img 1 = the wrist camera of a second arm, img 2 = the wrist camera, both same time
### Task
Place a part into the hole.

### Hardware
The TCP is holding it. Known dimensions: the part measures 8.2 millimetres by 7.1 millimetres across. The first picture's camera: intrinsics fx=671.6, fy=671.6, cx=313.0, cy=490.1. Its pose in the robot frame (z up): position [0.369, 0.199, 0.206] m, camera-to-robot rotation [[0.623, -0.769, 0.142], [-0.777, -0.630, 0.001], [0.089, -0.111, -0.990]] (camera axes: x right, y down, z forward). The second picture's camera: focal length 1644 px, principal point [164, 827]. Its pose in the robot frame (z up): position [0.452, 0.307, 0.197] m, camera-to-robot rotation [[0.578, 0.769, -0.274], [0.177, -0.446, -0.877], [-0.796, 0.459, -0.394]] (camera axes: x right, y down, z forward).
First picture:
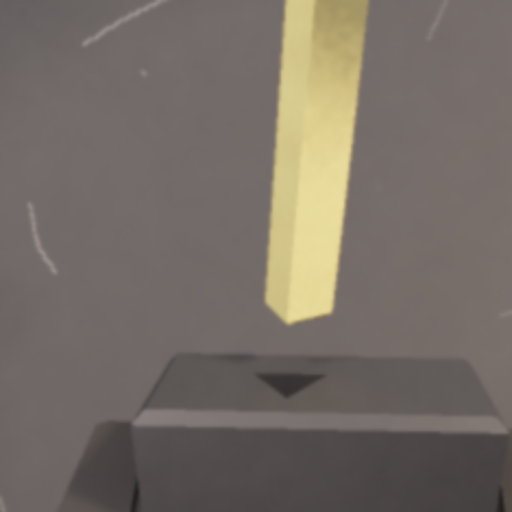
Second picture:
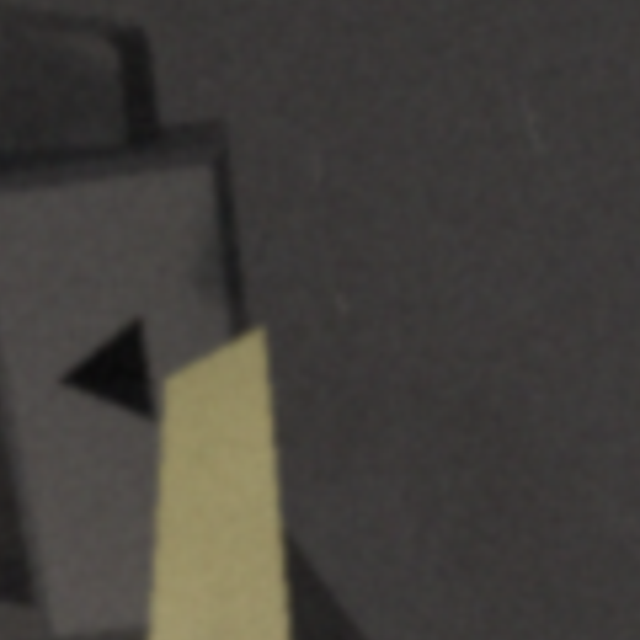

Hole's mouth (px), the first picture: [289, 381]
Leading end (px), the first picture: [294, 315]
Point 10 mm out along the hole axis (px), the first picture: [288, 291]
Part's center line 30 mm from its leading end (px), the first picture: [322, 10]
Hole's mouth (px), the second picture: [117, 373]
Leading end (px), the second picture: [229, 378]
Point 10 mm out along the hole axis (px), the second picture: [110, 408]
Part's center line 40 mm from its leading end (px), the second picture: [236, 631]
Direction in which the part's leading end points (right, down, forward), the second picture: [0.02, -0.57, 0.82]
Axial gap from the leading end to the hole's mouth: 5.1 mm
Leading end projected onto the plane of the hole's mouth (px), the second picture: [229, 361]
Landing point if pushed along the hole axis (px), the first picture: [294, 356]
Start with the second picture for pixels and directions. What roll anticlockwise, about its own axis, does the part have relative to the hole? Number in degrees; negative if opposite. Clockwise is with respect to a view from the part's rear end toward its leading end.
-8
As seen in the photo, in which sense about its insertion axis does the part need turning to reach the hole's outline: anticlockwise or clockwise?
anticlockwise
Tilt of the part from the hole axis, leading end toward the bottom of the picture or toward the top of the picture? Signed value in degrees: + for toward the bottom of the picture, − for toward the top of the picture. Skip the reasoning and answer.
-5
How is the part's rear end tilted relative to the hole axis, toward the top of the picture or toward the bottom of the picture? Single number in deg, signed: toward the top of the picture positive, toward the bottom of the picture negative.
-5
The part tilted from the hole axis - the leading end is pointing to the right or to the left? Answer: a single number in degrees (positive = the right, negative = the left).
0
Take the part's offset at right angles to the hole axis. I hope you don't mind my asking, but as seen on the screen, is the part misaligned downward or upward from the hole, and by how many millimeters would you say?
Upward, 1.0 mm
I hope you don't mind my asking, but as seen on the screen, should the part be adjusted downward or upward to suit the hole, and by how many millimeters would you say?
Downward, 1.0 mm
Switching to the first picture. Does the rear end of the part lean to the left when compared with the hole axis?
No
